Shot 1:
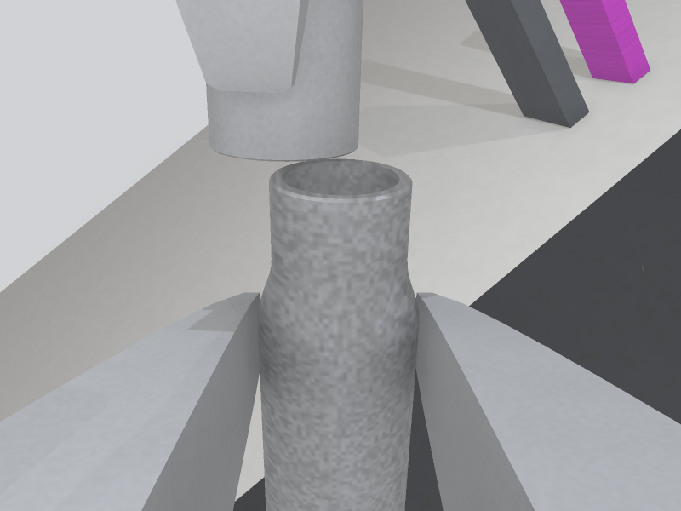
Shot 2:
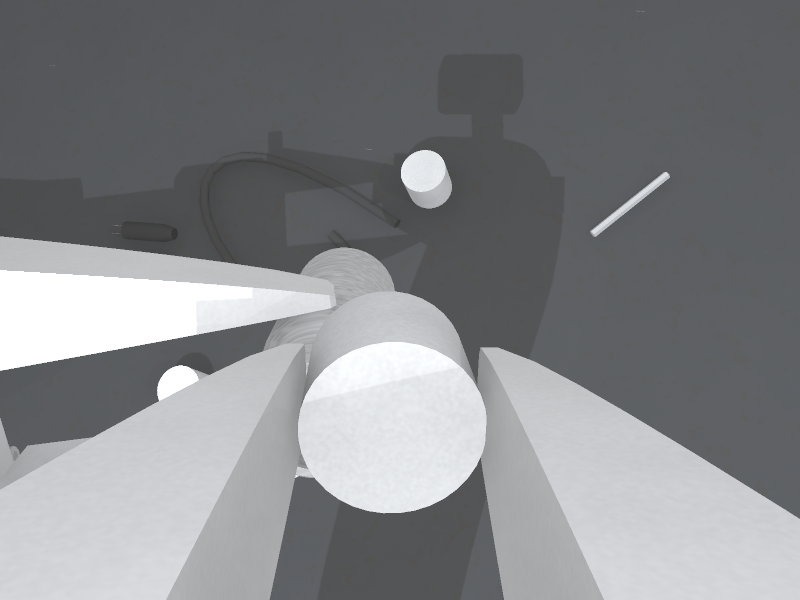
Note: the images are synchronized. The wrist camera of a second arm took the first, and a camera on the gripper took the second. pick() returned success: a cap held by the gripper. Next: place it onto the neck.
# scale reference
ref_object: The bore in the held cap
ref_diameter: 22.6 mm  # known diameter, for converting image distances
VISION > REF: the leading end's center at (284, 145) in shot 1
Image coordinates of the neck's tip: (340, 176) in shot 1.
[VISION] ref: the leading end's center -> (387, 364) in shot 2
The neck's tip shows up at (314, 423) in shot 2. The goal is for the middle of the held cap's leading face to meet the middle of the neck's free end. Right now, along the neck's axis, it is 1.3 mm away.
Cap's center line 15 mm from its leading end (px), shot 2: (390, 402)
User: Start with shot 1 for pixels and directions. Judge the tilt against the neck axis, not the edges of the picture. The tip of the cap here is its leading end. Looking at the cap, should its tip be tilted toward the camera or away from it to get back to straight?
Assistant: away
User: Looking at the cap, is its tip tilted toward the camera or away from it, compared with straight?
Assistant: toward
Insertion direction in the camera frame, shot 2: [0.00, -0.29, 0.96]
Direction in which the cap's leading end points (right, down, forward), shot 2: [-0.05, -0.29, 0.95]
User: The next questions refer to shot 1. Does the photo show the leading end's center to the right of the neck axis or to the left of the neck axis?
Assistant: Left
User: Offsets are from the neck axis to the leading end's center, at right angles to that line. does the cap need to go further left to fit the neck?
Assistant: no
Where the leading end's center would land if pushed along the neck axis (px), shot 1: (284, 153)
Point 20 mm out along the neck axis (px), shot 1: (343, 40)
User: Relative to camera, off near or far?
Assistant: Far
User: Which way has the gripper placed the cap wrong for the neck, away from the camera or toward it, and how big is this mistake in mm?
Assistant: Away from the camera, 14 mm.
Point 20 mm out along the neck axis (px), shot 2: (299, 484)
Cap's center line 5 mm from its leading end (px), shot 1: (284, 116)
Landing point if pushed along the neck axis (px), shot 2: (387, 361)
